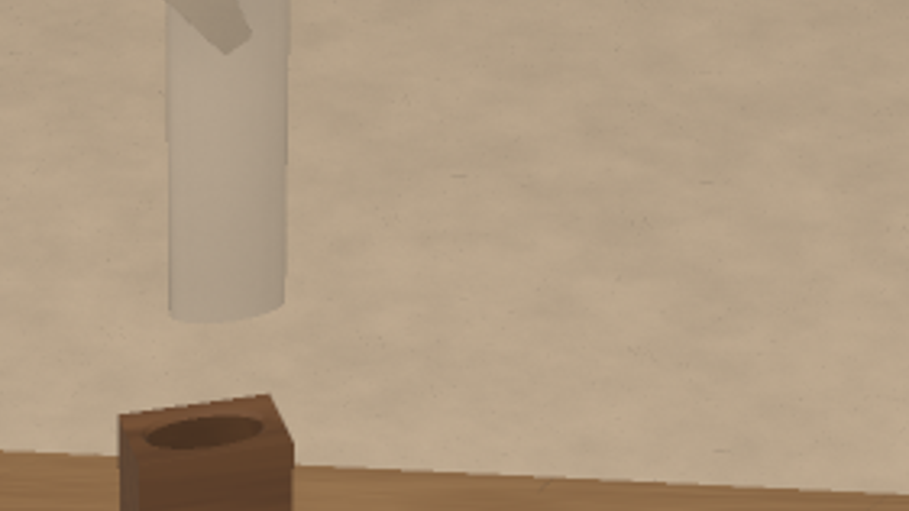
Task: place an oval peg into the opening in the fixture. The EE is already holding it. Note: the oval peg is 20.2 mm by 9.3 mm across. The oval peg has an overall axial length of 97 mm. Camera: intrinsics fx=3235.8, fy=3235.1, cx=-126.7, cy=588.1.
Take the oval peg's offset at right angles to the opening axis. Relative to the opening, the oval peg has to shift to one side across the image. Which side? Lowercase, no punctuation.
left
